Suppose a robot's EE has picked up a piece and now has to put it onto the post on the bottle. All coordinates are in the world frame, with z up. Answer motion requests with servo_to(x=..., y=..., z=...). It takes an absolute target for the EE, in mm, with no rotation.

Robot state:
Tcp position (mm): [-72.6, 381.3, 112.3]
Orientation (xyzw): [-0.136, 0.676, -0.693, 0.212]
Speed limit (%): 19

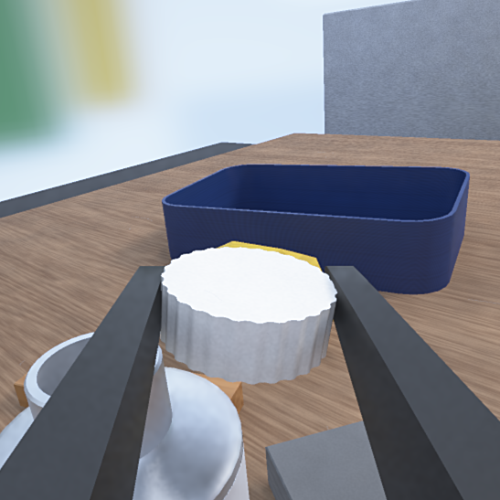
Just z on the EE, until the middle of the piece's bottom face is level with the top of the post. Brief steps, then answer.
Now at [-72.6, 381.3, 112.3]
Move by [0.0, 0.0, -4.4]
x: -72.6 + 0.0 = -72.6
y: 381.3 + 0.0 = 381.3
z: 112.3 - 4.4 = 107.9
Final answer: servo_to(x=-72.6, y=381.3, z=107.9)
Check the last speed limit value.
19%
